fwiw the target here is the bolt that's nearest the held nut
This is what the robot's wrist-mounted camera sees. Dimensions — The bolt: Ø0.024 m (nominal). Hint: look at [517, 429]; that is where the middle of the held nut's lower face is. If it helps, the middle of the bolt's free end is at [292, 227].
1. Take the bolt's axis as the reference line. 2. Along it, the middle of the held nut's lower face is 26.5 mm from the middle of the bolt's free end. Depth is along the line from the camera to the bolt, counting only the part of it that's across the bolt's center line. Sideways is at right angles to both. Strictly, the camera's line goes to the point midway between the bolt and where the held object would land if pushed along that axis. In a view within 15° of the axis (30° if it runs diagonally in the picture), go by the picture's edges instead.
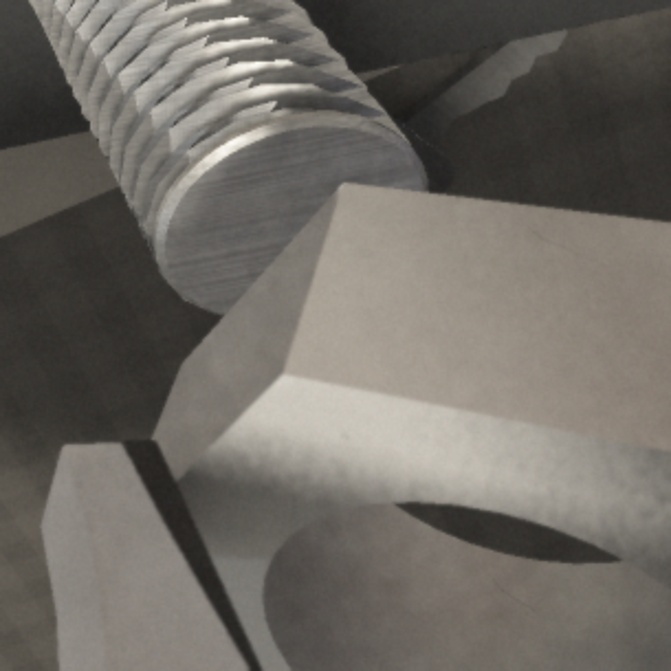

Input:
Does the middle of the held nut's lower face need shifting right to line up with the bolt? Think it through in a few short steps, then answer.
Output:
Leading end at [517, 429], bolt at [292, 227]
Gap along the axis ≈ 26.5 mm
Pushed straight on, it lands at [352, 193]
Its miss has a component of 68.8 px right
Scale that way ≈ 12.42 px/mm
Offset = 68.8 / 12.42 = 5.5 mm
=> No
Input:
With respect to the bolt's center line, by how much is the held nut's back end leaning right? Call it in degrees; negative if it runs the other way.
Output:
-26
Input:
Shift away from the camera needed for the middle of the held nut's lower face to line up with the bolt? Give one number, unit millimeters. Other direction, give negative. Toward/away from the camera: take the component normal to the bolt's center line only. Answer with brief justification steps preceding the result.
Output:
Leading end at [517, 429], bolt at [292, 227]
Gap along the axis ≈ 26.5 mm
Pushed straight on, it lands at [352, 193]
Its miss has a component of 3.7 px toward the camera
Scale that way ≈ 8.52 px/mm
Offset = 3.7 / 8.52 = 0.4 mm
=> 0.4
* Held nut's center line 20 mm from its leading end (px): [487, 655]
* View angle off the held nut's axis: 42°
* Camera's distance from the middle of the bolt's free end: 13.4 cm
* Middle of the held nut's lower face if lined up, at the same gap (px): [440, 466]
